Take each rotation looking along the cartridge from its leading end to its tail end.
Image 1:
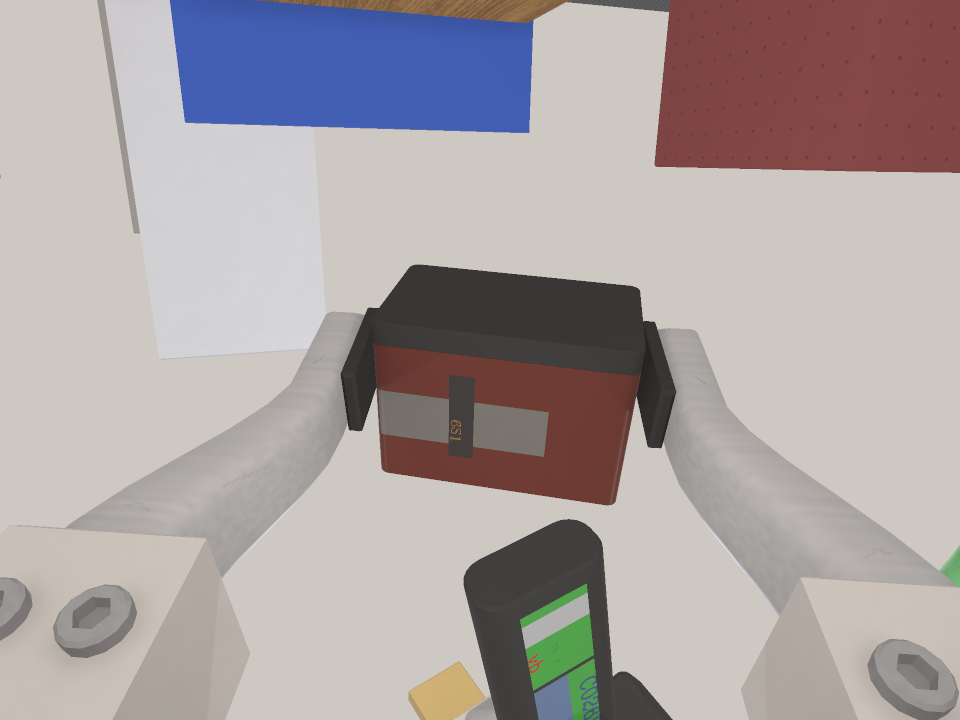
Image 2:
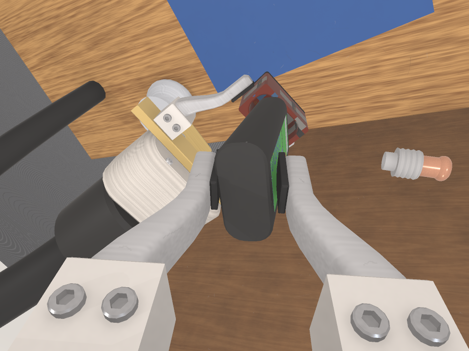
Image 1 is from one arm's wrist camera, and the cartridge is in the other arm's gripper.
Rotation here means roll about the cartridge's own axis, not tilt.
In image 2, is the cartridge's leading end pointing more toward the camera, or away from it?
Away
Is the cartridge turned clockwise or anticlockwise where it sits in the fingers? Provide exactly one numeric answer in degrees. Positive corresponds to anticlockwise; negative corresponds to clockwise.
-9
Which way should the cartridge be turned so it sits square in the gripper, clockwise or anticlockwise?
Anticlockwise
